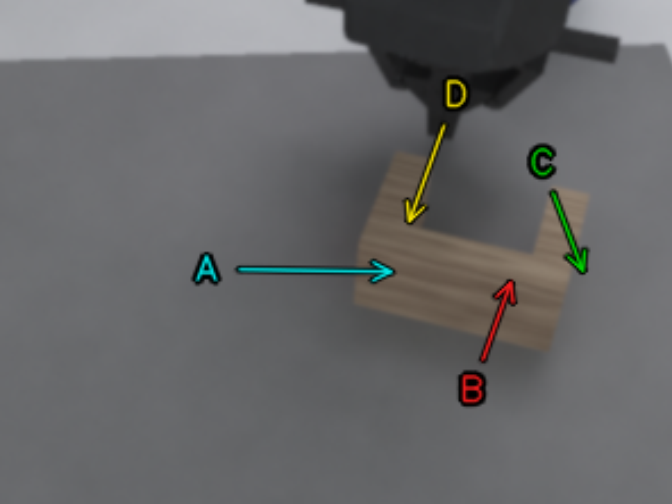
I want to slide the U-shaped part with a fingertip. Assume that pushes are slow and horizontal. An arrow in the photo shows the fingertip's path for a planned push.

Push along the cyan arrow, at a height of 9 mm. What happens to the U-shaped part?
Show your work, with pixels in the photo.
The push goes from [239, 269] to [390, 271].
In the photo, it goes mostly right.
The center of mass is at [467, 259]. Projected to the push's height, it's at [465, 273].
The push's line passes through the center of mass.
Pushing right, through the center of mass, slides it with almost no turn.
Answer: It slides along with almost no turn.
